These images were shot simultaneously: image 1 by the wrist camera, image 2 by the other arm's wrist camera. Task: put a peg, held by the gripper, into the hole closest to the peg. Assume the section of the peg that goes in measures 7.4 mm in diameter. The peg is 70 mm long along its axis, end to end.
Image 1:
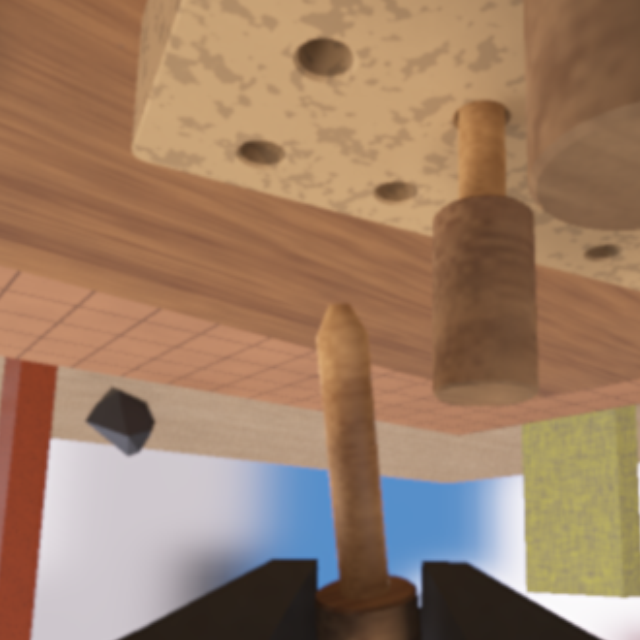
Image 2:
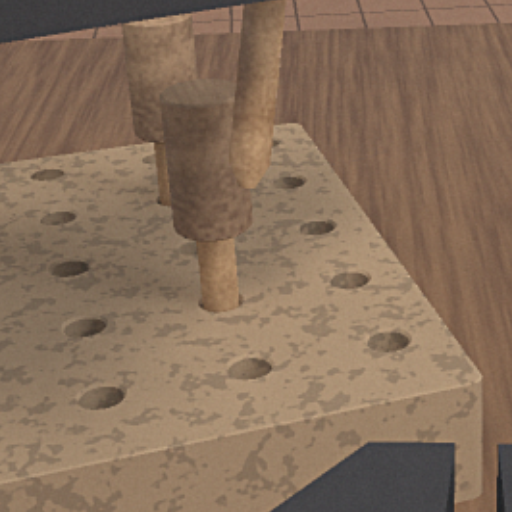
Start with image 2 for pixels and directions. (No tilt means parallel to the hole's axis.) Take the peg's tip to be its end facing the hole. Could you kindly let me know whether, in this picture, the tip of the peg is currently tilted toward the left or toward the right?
The tip is tilted toward the left.

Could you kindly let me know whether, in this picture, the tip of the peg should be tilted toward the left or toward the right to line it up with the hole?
The tip should be tilted toward the right.

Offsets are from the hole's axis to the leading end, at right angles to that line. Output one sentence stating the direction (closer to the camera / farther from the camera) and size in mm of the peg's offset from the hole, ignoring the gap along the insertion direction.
The peg is 5.0 mm farther from the camera.

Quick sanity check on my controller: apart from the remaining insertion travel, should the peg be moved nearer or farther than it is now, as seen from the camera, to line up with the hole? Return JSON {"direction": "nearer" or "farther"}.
{"direction": "nearer"}

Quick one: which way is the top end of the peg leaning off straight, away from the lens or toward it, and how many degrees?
Away from the lens, 15°

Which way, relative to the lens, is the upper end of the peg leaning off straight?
Away from the lens

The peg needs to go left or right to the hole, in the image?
Left

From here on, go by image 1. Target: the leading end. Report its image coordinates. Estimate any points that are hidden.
[339, 304]

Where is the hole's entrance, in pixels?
[325, 61]

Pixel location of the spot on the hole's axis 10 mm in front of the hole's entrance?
[323, 125]

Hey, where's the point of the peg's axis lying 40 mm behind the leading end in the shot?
[364, 579]

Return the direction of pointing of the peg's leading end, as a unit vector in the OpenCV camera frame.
[-0.09, -0.99, -0.12]

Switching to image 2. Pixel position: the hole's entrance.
[249, 366]

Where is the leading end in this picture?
[247, 187]

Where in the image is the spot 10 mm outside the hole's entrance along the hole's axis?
[245, 319]

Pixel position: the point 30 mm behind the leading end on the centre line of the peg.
[263, 20]

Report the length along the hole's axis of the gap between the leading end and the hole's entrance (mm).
34.4 mm

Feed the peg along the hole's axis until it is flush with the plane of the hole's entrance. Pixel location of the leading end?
[260, 351]

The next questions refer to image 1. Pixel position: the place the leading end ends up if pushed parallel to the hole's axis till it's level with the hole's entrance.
[344, 84]
